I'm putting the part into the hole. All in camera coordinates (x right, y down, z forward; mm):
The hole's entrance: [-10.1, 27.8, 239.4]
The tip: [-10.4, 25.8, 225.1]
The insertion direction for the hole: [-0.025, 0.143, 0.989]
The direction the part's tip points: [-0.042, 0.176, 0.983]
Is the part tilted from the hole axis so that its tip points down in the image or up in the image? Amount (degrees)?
Down, 2°
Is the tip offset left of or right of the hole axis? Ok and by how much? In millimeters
Left, 0.7 mm
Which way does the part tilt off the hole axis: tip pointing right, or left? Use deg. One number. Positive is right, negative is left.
-1
